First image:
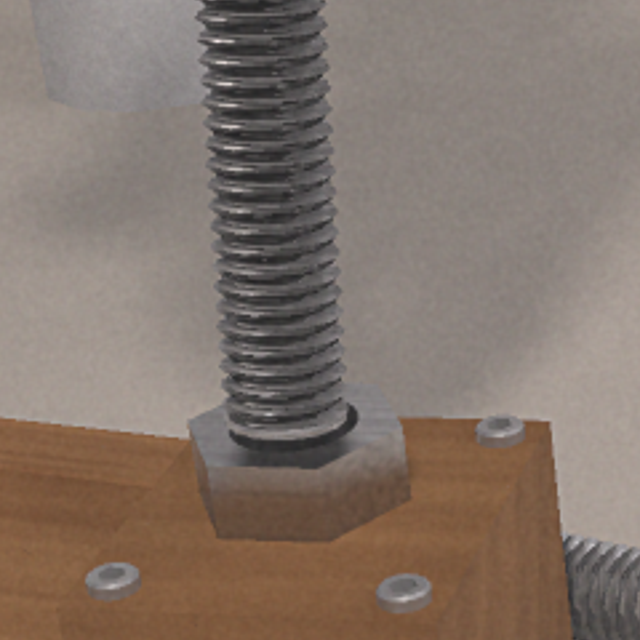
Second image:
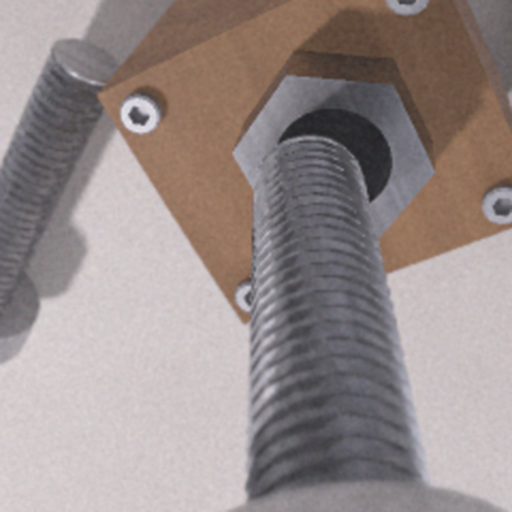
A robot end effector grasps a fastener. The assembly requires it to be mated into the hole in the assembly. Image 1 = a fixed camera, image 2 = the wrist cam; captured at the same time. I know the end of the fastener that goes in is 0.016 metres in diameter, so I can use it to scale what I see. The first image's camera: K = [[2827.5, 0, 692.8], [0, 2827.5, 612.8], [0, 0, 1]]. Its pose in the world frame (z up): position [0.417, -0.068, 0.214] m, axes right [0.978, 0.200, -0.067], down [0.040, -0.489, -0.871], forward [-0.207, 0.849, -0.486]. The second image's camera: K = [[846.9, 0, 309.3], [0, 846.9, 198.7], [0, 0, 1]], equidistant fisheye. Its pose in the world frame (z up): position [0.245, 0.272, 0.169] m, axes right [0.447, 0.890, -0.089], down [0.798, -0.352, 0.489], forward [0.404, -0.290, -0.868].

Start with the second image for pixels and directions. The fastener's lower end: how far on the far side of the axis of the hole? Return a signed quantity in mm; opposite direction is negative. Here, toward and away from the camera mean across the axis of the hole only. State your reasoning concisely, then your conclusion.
The second image: tip at (308, 184), hole at (333, 162)
The first image: tip at (286, 421), hole at (293, 423)
Let g be the gap along the axis, d the offset away from the second image's camera, and s the offset to the right in the second image
s ≈ -2.9 mm
In the second image it looks 3.5 mm out along the axis: 0.46 g + 0.89 d + 0.02 s = 3.5
In the first image it looks 0.4 mm out along the axis: 0.91 g - 0.35 d + 0.23 s = 0.4
Solving: g = 2.3 mm, d = 2.8 mm
Answer: 2.8
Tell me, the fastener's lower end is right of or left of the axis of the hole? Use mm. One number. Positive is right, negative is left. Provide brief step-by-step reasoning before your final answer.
Tip at (308, 184), hole at (333, 162)
Gap along the axis ≈ 2.2 mm
Pushed straight in, it lands at (310, 176)
Its miss has a component of 20.6 px left
Scale that way ≈ 7.0 px/mm
Offset = 20.6 / 7.0 = 2.9 mm
Answer: -2.9
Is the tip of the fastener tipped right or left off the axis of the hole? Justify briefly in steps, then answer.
Tip at (308, 184)
50 mm back along its center line: (332, 431)
If it were straight, that would be at (259, 440)
The difference has a component of 69.8 px right
At about 10.86 px/mm, that's 69.8 / 10.86 = 6.4 mm
Its tail end leans asin(6.4 / 50) = 7° that way, so its tip points left
Answer: left
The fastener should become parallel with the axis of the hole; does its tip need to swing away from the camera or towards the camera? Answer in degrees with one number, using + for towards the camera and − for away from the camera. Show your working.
Tip at (308, 184)
50 mm back along its center line: (332, 431)
If it were straight, that would be at (259, 440)
The difference has a component of 16.4 px towards the camera
At about 7.48 px/mm, that's 16.4 / 7.48 = 2.2 mm
Its tail end leans asin(2.2 / 50) = 3° that way, so its tip points away from the camera
Answer: 3
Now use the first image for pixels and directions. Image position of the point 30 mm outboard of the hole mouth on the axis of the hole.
(260, 203)
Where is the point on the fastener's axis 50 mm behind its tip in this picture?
(262, 25)
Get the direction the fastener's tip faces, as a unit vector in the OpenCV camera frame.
[0.00, 0.93, 0.38]
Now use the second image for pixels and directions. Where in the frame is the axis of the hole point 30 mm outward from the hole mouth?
(315, 284)
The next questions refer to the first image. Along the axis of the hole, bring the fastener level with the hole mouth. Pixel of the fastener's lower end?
(288, 437)
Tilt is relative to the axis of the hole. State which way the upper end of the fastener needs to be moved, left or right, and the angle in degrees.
Left, 5 degrees
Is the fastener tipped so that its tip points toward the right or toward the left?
Its tip points toward the left.
